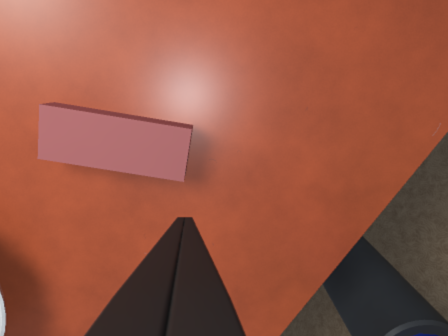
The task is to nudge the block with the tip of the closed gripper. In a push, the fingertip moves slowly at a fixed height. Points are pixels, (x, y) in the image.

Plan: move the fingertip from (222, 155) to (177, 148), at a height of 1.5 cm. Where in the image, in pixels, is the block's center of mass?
(118, 141)

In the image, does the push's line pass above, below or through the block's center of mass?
Through it

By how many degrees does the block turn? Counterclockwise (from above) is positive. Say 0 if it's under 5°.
0
